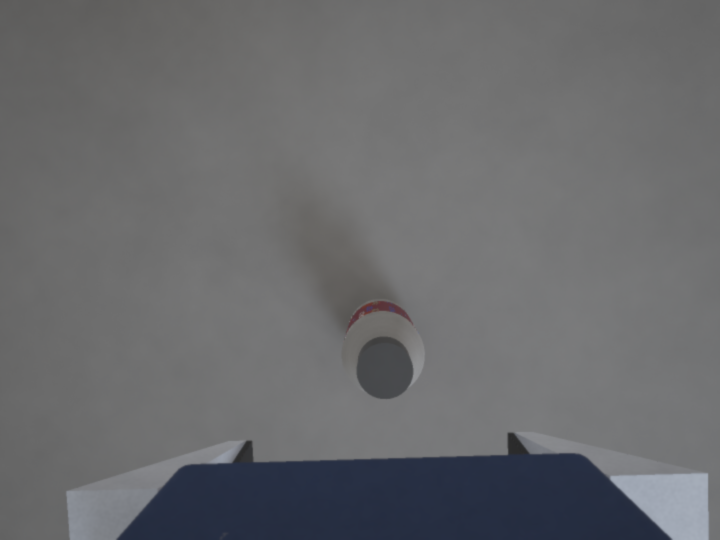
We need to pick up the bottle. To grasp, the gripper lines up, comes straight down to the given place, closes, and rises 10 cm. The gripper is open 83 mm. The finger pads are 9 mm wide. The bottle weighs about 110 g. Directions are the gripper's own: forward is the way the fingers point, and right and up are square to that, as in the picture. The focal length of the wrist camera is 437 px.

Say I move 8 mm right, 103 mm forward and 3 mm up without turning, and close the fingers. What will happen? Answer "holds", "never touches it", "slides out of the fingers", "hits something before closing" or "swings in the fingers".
holds

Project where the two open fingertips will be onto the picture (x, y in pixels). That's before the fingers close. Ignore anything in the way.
(316, 362) and (463, 357)
